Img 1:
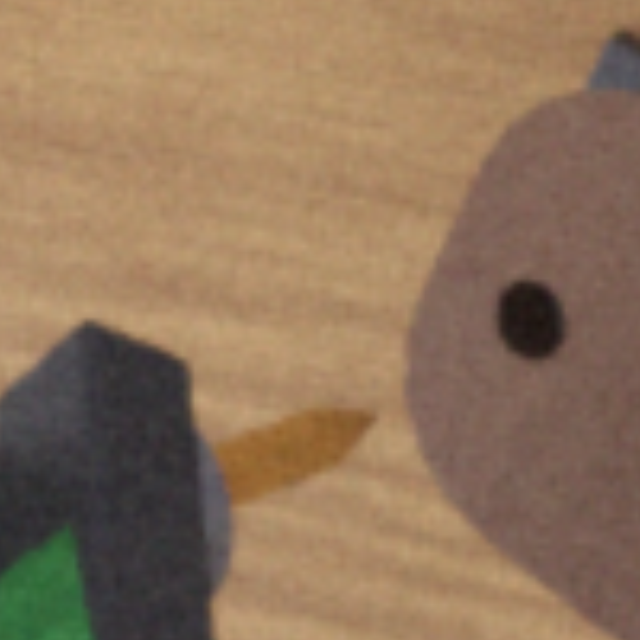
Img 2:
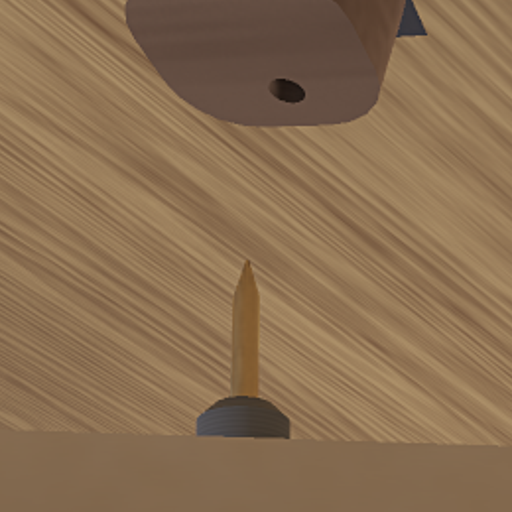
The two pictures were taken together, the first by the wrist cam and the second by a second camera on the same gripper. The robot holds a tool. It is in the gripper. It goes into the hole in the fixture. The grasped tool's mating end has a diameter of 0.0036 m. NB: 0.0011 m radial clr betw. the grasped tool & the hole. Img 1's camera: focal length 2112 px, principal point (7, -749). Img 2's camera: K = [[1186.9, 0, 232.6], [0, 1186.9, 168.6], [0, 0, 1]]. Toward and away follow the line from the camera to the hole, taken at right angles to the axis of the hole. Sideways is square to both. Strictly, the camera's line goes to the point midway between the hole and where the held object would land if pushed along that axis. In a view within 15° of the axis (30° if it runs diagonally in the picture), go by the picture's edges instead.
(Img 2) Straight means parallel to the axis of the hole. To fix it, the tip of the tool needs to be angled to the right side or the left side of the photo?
It needs to be angled to the right side.
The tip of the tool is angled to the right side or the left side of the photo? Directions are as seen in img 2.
It is angled to the left side.
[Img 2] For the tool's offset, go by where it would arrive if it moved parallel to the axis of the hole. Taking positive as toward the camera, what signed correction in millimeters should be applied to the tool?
-3.6 mm
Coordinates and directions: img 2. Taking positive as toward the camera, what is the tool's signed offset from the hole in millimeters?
+3.6 mm
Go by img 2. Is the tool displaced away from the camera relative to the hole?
No
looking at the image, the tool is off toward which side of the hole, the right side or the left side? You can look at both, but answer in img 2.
the right side
